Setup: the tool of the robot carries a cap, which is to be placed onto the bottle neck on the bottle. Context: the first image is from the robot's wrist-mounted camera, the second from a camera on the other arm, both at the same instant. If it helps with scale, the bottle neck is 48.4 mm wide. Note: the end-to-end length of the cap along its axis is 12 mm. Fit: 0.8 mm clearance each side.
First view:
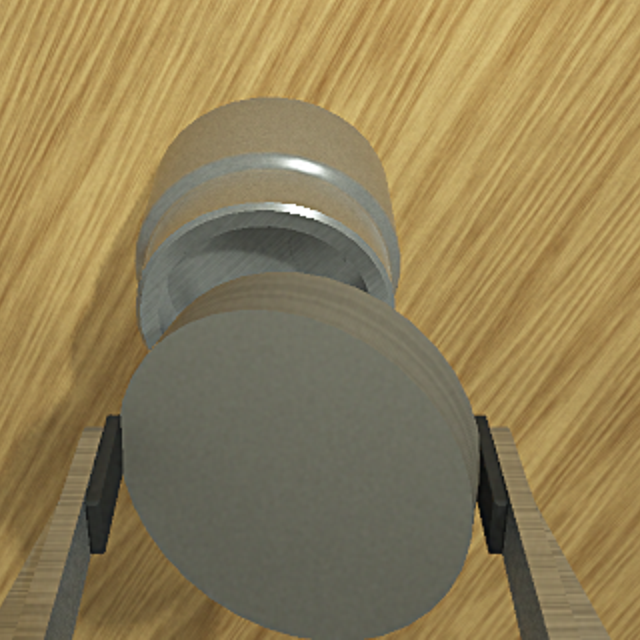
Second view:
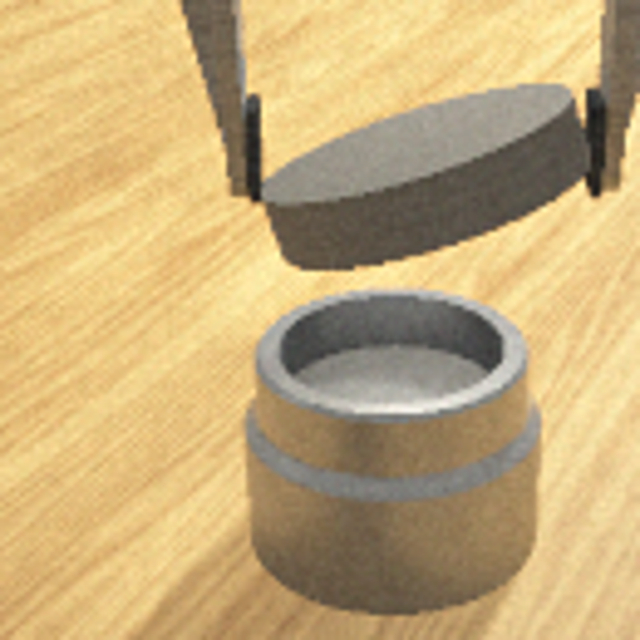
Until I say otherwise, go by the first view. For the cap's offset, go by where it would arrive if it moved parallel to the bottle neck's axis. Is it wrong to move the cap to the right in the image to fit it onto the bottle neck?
Yes
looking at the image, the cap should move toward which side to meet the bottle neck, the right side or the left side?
the left side
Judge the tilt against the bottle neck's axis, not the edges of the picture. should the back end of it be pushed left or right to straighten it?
right
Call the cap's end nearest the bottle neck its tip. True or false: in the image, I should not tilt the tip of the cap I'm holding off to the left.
False
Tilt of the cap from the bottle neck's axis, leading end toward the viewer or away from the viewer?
Away
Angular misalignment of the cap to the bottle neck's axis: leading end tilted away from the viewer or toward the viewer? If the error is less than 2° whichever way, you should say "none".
Away
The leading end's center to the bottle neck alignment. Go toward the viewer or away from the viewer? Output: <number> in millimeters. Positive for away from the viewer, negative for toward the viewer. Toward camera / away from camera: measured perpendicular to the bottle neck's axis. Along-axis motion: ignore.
0.3
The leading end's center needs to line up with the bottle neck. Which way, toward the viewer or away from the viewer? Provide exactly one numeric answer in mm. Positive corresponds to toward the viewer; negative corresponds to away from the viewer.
-0.3
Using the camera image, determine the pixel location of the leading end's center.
(307, 429)
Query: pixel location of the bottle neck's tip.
(265, 317)
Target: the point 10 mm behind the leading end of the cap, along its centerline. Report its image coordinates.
(288, 473)
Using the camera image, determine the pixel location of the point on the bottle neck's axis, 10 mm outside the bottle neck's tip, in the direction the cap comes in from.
(263, 356)
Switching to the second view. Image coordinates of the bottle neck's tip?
(391, 345)
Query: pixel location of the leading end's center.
(434, 205)
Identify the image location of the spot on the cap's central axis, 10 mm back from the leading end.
(416, 149)
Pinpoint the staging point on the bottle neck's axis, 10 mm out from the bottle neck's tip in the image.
(390, 294)
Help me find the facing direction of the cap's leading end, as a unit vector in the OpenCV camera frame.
[0.30, 0.90, 0.33]
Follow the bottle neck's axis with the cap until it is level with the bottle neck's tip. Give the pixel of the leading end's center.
(434, 344)
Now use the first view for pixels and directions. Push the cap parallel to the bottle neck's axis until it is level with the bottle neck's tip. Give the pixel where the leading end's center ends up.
(305, 316)
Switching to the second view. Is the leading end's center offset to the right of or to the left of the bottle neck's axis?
Right
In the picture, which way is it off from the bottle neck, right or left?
right
